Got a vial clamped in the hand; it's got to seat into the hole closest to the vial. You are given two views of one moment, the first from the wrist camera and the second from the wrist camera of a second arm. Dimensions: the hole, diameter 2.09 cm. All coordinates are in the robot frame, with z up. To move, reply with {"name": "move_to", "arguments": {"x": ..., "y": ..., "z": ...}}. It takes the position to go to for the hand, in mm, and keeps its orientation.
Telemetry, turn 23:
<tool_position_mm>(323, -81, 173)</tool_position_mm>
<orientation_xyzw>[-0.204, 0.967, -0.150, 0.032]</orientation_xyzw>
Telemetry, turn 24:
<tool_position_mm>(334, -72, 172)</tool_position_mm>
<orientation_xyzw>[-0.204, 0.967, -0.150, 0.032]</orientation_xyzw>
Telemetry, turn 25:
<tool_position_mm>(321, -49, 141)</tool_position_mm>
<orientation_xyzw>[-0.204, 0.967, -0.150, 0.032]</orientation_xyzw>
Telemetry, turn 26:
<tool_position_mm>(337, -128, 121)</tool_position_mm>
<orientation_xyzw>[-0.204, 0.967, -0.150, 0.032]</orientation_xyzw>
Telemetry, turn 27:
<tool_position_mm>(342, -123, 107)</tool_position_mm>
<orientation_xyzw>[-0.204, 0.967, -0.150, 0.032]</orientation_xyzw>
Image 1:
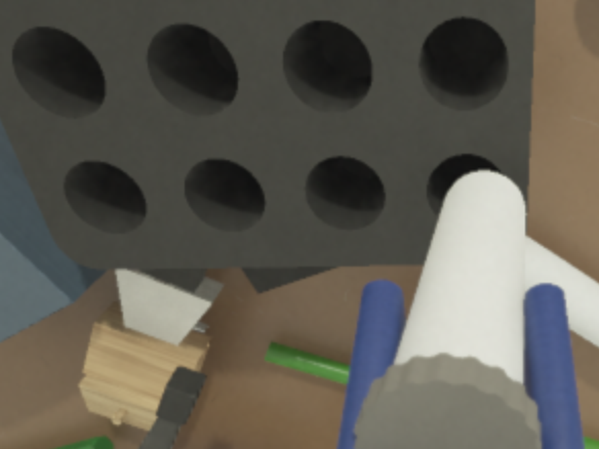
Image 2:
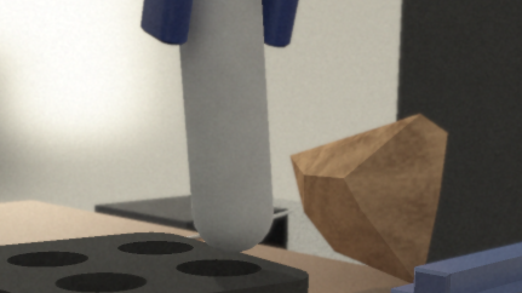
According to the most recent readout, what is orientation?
[-0.204, 0.967, -0.150, 0.032]
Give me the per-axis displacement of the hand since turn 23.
(19, -42, -66)
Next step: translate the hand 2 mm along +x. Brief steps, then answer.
Now at (342, -123, 107)
Move by (2, 0, 0)
x: 342 + 2 = 344
y: -123 + 0 = -123
z: 107 + 0 = 107
Answer: {"name": "move_to", "arguments": {"x": 344, "y": -123, "z": 107}}
